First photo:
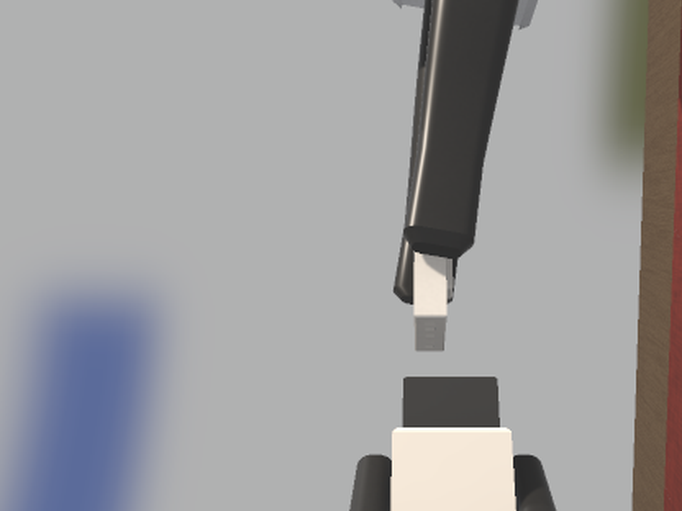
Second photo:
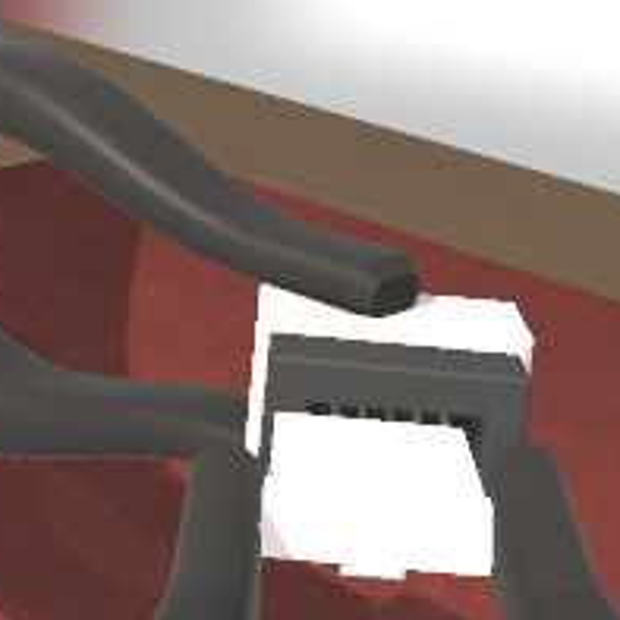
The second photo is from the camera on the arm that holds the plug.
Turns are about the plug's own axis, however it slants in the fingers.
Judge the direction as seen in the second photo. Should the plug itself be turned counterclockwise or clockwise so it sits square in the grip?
Counterclockwise
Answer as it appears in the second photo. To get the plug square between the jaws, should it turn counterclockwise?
Yes
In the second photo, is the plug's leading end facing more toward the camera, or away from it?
Away
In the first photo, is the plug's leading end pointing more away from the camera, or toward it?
Toward
